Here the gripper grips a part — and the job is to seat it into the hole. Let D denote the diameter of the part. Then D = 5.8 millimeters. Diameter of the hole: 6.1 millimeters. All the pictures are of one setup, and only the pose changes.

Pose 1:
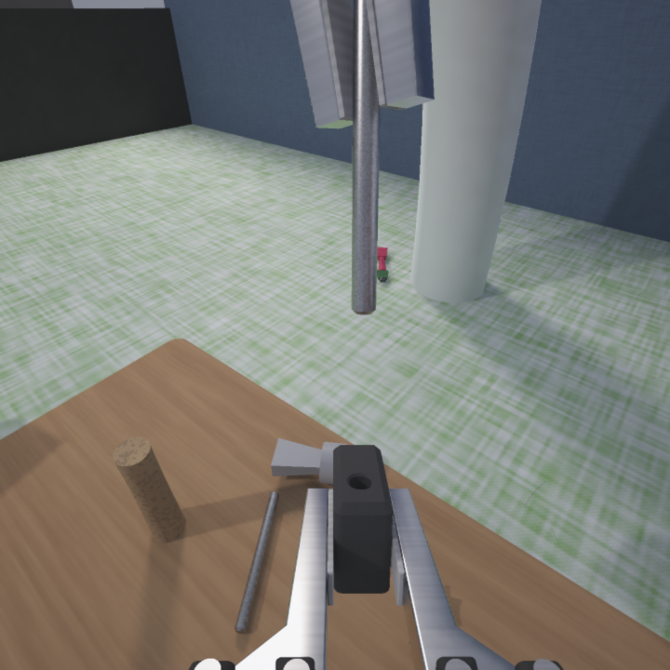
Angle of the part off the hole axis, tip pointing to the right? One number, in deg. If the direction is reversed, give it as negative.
0.3
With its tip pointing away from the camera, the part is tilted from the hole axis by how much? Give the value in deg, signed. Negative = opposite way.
-0.2
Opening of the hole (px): [360, 480]
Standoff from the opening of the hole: 45.4 mm

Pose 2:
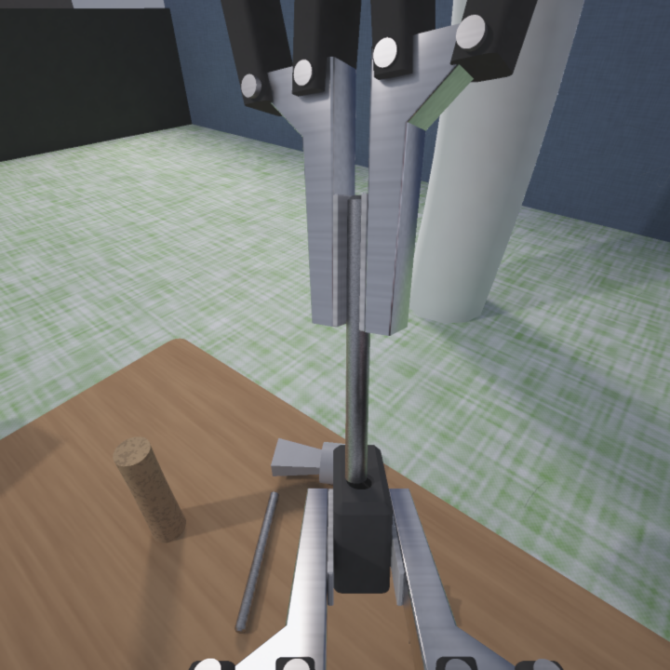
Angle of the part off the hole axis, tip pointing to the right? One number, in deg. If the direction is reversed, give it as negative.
0.0
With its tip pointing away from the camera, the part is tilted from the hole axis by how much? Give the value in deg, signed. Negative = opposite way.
0.0
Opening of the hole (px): [360, 480]
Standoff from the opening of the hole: 0.1 mm

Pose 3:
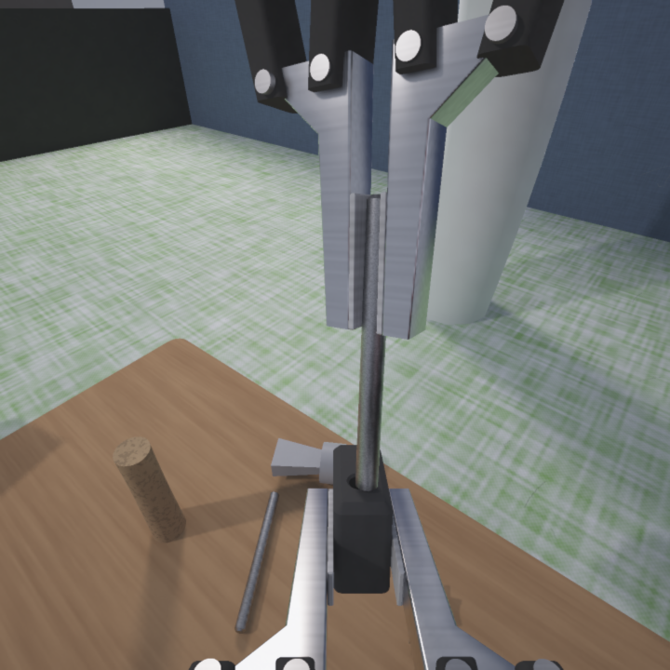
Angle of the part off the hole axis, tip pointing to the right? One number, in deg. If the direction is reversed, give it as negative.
-1.2
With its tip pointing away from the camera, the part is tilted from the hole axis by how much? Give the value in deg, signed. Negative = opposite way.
-0.8
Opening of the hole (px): [360, 480]
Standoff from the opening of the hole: 0.2 mm
